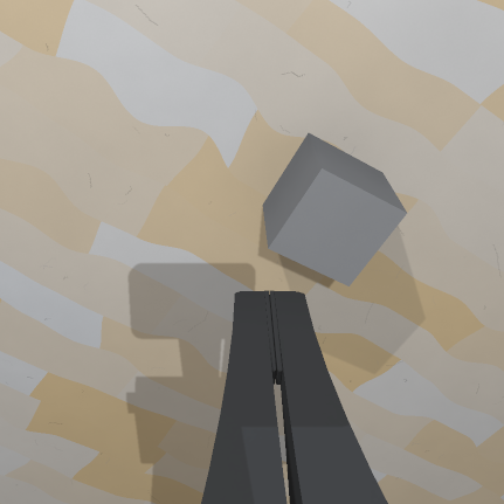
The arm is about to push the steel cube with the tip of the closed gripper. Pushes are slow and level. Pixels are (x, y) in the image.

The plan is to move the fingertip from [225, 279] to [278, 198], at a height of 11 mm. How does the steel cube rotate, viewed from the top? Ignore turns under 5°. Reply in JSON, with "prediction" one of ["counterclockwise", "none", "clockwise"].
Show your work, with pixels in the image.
In the image, it goes mostly up.
The center of mass is at [328, 208]. Projected to the push's height, it's at [324, 197].
The push's line passes left of the center of mass.
Pushing up, left of the center of mass, turns it clockwise.
Answer: {"prediction": "clockwise"}
